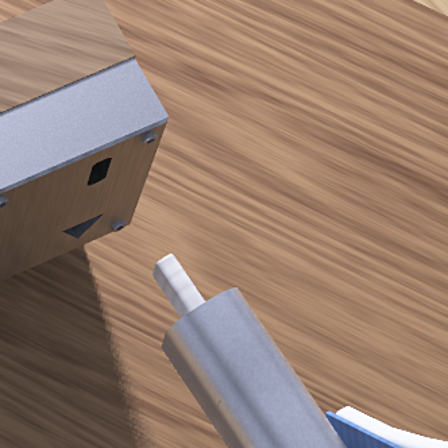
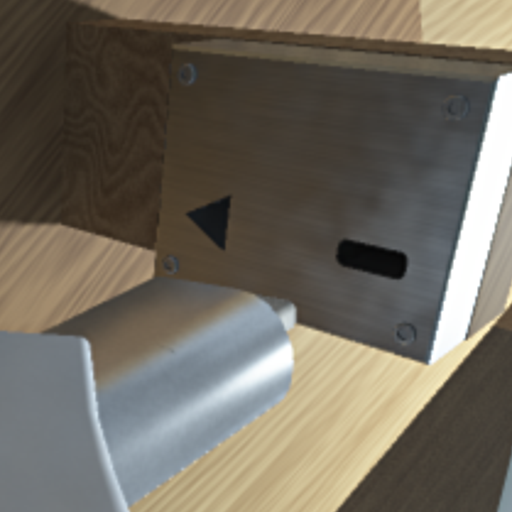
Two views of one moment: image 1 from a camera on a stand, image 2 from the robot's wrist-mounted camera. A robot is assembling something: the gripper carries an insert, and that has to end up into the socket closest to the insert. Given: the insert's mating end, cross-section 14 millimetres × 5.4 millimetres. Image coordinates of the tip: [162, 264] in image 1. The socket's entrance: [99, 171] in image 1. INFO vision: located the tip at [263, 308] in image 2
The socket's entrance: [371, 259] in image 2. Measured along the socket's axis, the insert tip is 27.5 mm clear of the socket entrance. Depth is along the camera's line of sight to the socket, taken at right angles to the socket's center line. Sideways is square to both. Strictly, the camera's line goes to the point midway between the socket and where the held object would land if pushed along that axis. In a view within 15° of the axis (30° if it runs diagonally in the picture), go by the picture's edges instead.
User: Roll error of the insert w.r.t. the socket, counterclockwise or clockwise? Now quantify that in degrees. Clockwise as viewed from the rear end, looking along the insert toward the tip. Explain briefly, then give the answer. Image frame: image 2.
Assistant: Across its tip, its midline runs from [262, 295] to [263, 321]
Matched to the socket, that would run from [264, 296] to [262, 321]
So it's rolled about 8° counterclockwise
So: counterclockwise, 8°
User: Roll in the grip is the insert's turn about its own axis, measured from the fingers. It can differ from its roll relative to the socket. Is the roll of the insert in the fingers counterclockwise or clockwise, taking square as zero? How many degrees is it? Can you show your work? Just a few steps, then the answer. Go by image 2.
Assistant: Across its tip, its midline runs from [262, 295] to [263, 321]
Square in the fingers, that would run from [266, 297] to [260, 320]
So it's rolled about 17° counterclockwise
So: counterclockwise, 17°
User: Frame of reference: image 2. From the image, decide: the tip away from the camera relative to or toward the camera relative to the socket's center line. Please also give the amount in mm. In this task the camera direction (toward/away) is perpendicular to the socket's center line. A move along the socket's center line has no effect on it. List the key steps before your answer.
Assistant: Image 2: tip at [263, 308], socket at [371, 259]
Image 1: tip at [162, 264], socket at [99, 171]
Let g be the gap along the axis, d the offset away from image 2's camera, and s the offset downward in image 2
s ≈ -0.9 mm
In image 2 it looks 20.1 mm out along the axis: 0.46 g + 0.89 d = 20.1
In image 1 it looks 28.7 mm out along the axis: 0.95 g + 0.29 d - 0.12 s = 28.7
Solving: g = 27.5 mm, d = 8.3 mm
So: away, 8.3 mm
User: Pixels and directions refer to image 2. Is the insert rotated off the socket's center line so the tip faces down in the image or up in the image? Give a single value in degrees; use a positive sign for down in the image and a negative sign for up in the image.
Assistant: -2
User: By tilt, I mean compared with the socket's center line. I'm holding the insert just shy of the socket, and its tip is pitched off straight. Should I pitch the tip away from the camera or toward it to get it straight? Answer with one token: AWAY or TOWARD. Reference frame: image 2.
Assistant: AWAY
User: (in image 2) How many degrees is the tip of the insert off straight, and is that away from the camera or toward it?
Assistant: 6°, toward the camera
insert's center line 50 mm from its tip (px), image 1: [272, 427]
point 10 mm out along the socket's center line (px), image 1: [117, 203]
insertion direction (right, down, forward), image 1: [-0.43, -0.83, 0.35]
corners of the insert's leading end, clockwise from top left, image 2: [232, 290], [294, 301], [295, 328], [233, 316]
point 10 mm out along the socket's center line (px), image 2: [347, 271]
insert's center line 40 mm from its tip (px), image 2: [115, 394]
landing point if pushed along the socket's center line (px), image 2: [333, 273]
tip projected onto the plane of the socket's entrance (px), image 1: [111, 176]
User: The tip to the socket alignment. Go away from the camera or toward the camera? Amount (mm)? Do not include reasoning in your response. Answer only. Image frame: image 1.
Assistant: toward, 8.2 mm
